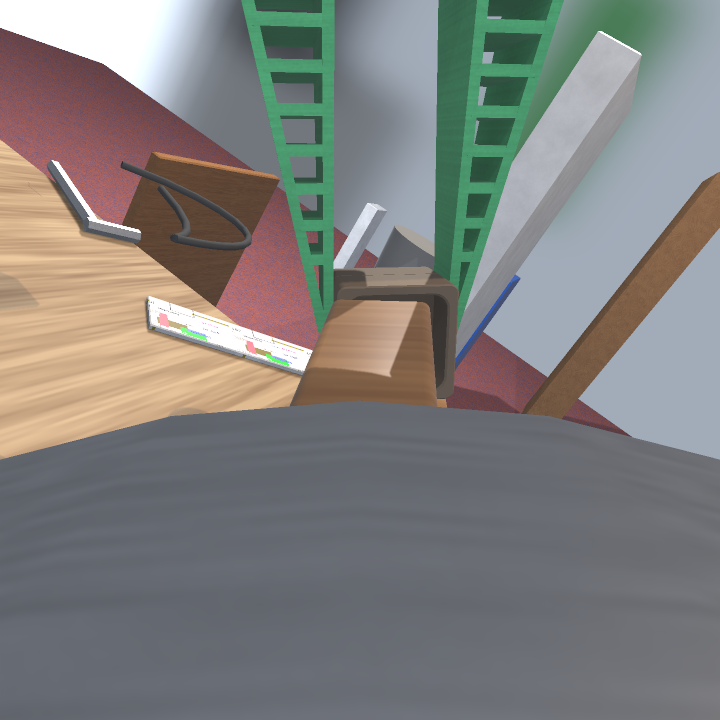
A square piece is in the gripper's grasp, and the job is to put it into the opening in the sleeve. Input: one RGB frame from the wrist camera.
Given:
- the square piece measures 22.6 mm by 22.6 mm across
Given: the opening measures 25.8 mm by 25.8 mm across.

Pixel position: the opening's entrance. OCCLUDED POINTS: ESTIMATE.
(397, 345)

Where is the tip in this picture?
(380, 345)

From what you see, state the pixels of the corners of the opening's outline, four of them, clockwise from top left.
(348, 298), (448, 295), (444, 389), (348, 394)

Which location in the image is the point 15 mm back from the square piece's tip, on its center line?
(376, 370)

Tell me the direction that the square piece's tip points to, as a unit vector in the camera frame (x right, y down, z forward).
[0.08, -0.38, 0.92]

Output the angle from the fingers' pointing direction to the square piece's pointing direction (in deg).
7.1°

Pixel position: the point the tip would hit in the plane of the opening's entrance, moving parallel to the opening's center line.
(372, 331)

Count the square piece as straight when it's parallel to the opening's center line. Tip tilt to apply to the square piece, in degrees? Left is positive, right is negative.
+12.6°

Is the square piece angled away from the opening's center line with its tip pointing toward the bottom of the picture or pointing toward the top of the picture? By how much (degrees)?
Up, 4.4°

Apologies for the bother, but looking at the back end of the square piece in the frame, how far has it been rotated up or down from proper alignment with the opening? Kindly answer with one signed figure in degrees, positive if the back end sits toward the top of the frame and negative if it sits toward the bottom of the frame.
-4.4°

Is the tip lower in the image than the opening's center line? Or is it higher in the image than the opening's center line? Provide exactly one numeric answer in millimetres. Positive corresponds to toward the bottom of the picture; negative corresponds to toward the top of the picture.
-4.0

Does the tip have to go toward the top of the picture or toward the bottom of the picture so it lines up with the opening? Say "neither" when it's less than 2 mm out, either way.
Down
